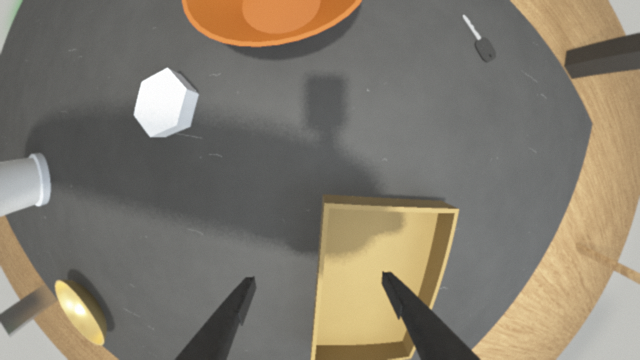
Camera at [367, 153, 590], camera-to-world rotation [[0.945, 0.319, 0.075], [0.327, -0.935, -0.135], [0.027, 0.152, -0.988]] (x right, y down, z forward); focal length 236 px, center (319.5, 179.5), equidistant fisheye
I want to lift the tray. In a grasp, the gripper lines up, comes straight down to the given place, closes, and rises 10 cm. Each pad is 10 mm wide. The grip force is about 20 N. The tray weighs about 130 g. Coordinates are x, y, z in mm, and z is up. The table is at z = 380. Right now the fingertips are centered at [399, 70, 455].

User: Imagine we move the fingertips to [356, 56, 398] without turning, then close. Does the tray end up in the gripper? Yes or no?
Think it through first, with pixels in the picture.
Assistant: Open fingertips: [221, 244] and [314, 244]
Their height above the table: 18 mm
Way in: a finger hits the tray at [320, 254].
Answer: No
